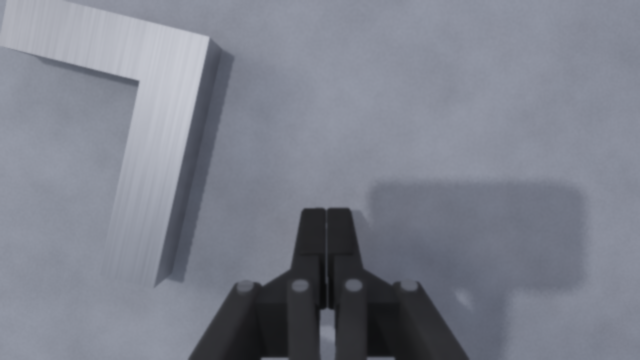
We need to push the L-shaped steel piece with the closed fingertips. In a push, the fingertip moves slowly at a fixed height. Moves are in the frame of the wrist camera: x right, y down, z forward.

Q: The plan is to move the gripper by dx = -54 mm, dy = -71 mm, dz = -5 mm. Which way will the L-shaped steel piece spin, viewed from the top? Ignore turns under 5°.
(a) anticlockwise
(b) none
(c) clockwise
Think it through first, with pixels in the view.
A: The push goes from (326, 235) to (174, 38).
In the view, it goes mostly up.
The center of mass is at (137, 116). Projected to the push's height, it's at (131, 115).
The push's line passes right of the center of mass.
Pushing up, right of the center of mass, turns it counterclockwise.
Answer: a

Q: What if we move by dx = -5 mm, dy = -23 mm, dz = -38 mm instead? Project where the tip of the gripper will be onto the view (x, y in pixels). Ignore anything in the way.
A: (309, 170)

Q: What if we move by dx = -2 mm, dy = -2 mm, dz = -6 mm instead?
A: (320, 231)

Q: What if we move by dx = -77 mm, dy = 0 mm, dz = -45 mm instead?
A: (41, 256)

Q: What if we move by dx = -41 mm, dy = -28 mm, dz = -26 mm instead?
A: (197, 154)
